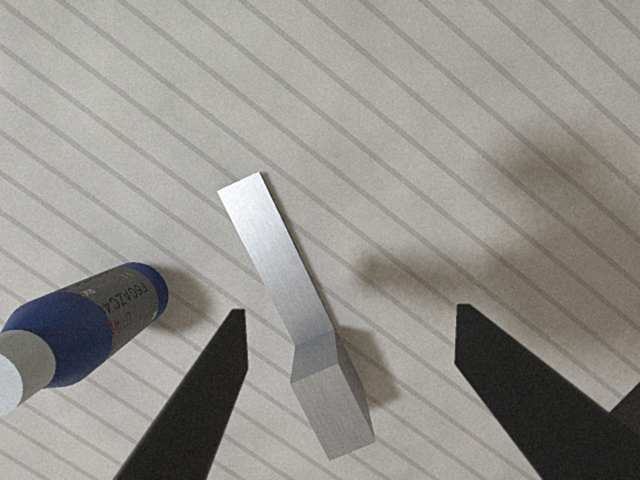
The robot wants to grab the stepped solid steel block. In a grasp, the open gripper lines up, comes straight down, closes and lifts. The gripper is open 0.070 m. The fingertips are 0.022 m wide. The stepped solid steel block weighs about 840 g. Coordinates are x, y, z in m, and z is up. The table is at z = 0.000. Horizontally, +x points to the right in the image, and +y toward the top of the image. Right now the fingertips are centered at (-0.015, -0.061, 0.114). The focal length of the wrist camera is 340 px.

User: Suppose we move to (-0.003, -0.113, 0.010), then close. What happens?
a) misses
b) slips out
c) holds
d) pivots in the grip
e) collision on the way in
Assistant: e
